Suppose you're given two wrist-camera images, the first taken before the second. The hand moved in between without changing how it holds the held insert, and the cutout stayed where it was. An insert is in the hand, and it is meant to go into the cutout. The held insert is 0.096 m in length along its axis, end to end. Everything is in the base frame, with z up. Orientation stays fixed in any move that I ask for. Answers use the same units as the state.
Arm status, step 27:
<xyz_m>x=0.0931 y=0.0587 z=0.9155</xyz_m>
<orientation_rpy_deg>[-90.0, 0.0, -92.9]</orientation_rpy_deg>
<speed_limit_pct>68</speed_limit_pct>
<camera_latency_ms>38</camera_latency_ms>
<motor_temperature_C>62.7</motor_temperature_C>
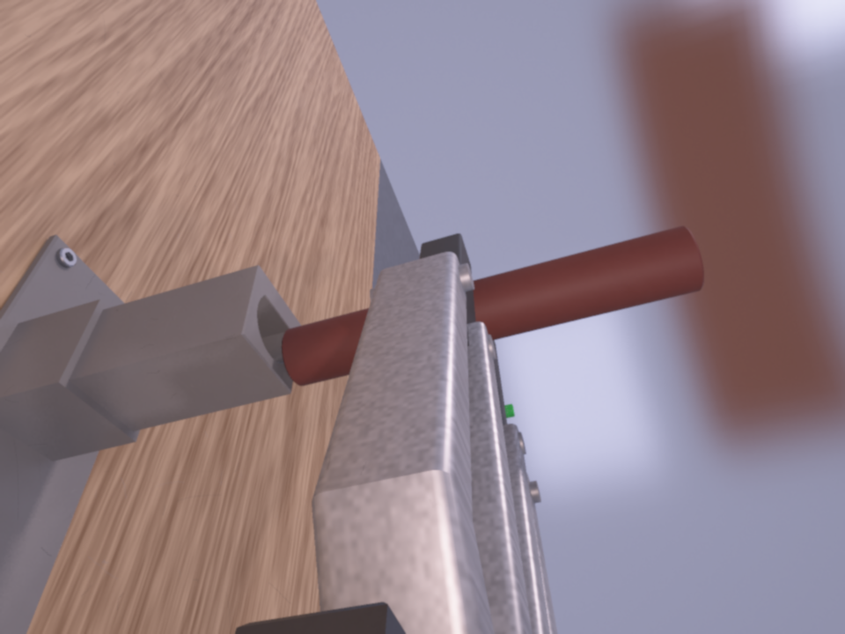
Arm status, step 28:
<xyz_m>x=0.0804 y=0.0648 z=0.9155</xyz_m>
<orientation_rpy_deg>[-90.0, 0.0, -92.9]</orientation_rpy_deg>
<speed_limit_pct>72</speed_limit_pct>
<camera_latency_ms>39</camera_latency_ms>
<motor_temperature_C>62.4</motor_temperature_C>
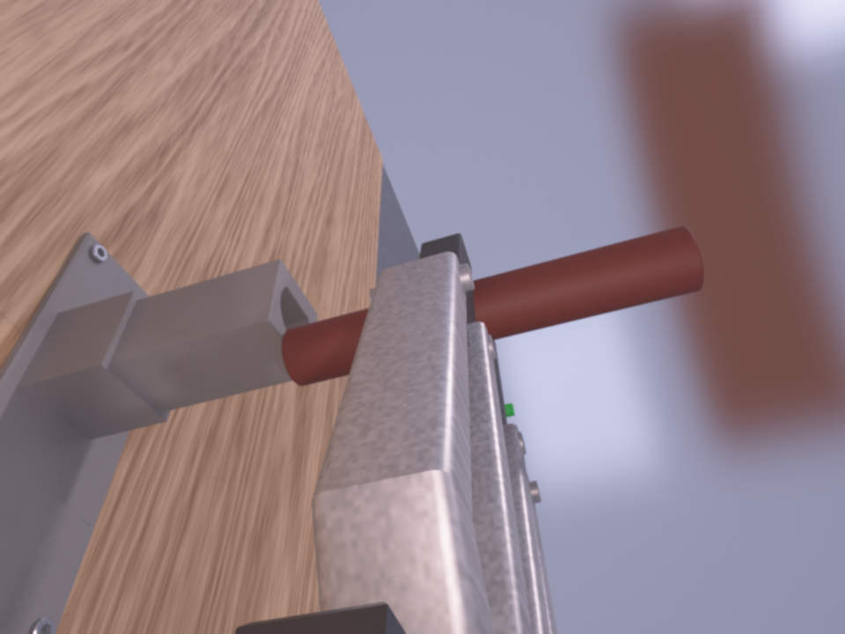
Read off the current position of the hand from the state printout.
x=0.0804 y=0.0648 z=0.9155

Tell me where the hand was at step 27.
x=0.0931 y=0.0587 z=0.9155

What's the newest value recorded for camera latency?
39 ms

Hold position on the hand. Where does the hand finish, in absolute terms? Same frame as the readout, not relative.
x=0.0804 y=0.0648 z=0.9155

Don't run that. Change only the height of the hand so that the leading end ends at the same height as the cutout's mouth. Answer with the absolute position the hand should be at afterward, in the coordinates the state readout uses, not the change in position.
x=0.0804 y=0.0648 z=0.9143
